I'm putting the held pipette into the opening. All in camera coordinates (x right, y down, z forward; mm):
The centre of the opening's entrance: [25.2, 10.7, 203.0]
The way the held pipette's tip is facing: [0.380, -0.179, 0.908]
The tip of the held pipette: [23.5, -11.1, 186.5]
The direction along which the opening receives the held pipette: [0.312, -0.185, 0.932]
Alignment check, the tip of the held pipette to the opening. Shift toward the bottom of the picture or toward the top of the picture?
Down
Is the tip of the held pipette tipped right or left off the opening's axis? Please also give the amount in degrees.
4° right
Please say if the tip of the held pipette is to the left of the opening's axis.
No
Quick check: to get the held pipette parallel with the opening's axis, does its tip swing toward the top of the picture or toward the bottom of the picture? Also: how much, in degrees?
0°
